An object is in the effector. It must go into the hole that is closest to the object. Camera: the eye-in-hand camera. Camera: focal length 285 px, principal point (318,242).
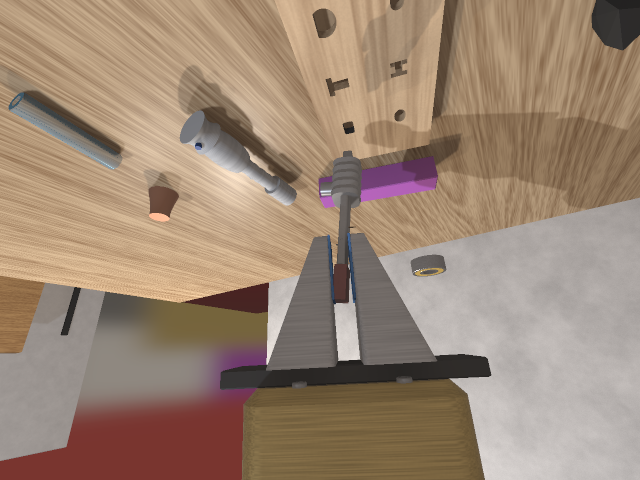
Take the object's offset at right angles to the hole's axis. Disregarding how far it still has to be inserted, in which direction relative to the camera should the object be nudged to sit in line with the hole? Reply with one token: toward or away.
away

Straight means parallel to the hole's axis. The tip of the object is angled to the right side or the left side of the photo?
It is angled to the right side.

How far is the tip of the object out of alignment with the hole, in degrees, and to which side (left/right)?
7 degrees, right

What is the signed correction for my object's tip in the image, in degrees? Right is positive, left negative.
-7°

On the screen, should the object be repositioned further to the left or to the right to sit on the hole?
It should be repositioned further to the right.

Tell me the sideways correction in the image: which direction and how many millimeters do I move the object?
Right, 1.6 mm

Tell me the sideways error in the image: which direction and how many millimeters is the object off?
Left, 1.6 mm
